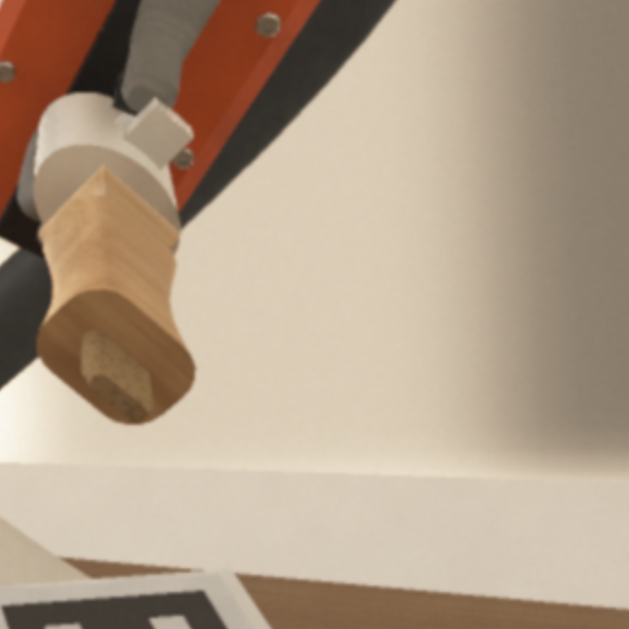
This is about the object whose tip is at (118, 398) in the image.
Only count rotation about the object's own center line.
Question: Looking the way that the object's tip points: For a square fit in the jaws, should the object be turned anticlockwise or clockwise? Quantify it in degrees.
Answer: clockwise, 16.5°

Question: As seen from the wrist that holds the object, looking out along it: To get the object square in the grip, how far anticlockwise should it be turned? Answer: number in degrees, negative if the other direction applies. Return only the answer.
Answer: -16.5
